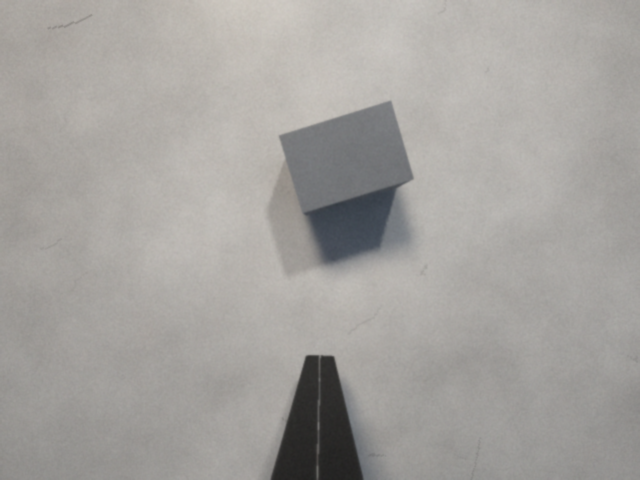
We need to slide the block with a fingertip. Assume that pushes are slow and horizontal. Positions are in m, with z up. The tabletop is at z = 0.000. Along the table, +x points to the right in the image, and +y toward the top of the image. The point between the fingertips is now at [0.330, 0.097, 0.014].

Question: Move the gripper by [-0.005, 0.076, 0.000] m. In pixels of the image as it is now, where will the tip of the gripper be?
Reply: [306, 147]

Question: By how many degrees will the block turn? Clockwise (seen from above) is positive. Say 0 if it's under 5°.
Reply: 52
